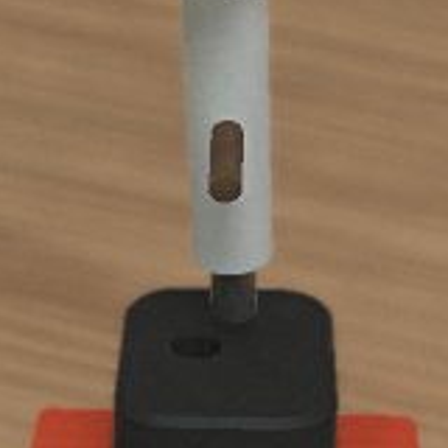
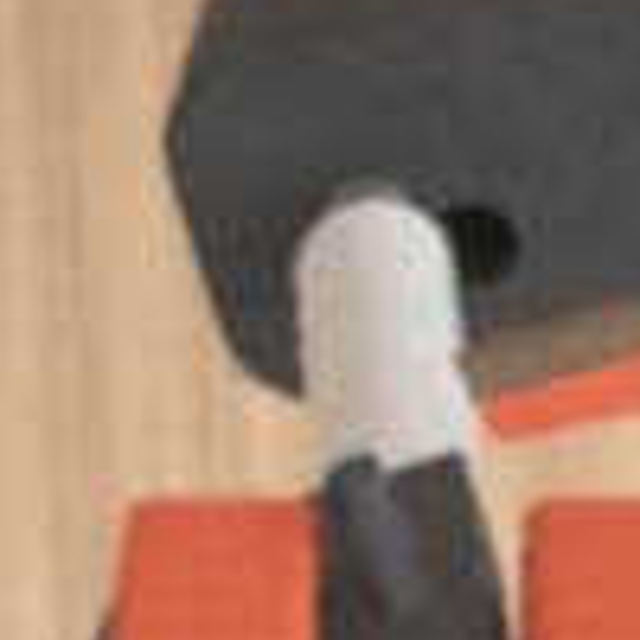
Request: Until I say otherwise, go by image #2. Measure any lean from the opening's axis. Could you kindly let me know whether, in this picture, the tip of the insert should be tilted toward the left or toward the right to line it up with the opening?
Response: The tip should be tilted toward the right.

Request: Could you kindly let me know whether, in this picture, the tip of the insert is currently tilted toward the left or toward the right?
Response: The tip is tilted toward the left.

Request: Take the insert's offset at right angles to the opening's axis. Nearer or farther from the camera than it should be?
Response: nearer

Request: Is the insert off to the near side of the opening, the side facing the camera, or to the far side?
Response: near

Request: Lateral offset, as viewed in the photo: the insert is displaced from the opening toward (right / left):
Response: Left

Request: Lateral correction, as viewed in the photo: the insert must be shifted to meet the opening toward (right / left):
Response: Right

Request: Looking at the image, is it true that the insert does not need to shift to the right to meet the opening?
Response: No
